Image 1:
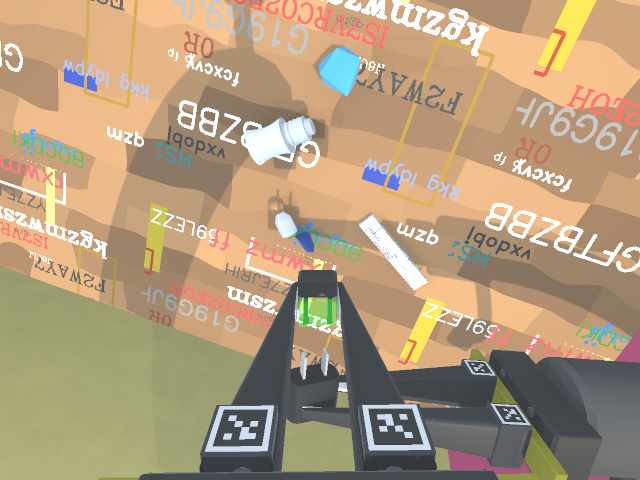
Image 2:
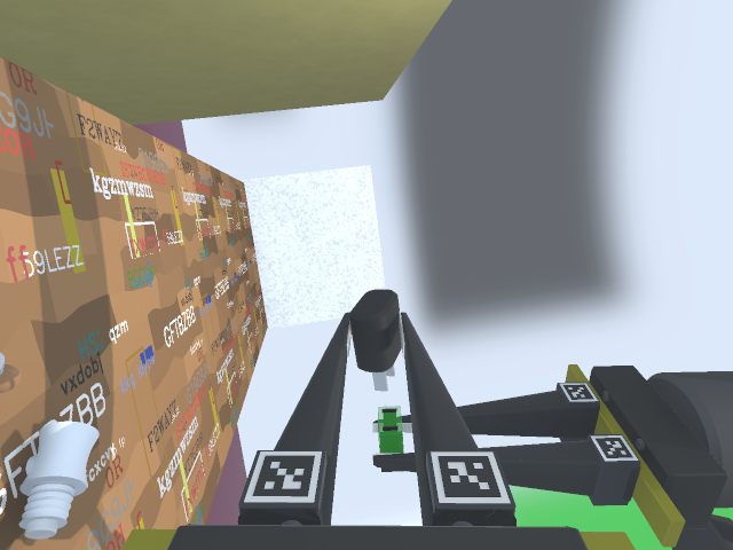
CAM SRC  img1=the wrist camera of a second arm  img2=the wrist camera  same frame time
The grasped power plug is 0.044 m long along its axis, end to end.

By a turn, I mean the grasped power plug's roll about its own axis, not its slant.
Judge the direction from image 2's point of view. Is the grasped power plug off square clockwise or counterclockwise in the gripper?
Clockwise
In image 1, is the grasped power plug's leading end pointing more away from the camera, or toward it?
Toward
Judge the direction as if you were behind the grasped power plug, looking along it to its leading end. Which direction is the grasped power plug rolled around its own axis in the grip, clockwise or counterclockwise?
Clockwise
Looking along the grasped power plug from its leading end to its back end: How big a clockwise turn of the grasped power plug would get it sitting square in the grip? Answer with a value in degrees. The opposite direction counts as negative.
18
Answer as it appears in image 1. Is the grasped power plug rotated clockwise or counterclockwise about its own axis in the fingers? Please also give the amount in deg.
Counterclockwise, 18°
